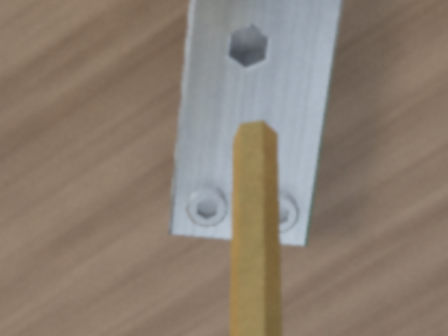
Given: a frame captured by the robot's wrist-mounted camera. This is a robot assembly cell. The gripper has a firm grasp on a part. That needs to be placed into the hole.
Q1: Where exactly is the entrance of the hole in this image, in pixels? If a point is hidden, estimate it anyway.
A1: (248, 48)
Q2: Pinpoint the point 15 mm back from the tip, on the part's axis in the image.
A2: (255, 234)
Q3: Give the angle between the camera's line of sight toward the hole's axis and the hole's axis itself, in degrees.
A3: 17
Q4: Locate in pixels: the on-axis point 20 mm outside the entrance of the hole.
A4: (256, 99)
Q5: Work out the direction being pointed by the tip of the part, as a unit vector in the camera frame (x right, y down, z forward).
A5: [0.04, -0.70, 0.71]
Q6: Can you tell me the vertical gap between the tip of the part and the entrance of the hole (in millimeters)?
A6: 27.7
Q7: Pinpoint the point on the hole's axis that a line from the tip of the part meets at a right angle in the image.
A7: (260, 122)
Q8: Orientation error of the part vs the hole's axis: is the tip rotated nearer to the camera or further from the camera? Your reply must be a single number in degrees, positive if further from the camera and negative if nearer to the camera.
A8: -20
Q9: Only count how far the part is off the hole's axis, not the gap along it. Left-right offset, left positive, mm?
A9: 0.7 mm
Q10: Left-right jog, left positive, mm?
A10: -0.7 mm
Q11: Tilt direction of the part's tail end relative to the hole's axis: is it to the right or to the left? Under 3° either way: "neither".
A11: Left
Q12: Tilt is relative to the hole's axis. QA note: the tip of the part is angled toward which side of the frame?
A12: Right
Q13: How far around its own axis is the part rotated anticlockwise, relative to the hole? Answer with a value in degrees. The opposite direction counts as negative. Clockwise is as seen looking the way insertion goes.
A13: -12
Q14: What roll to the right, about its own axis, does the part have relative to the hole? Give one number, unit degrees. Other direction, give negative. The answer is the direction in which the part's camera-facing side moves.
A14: 12
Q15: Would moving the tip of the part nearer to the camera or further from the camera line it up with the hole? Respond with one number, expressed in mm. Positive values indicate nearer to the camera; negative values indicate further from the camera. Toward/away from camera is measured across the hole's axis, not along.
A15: 1.3
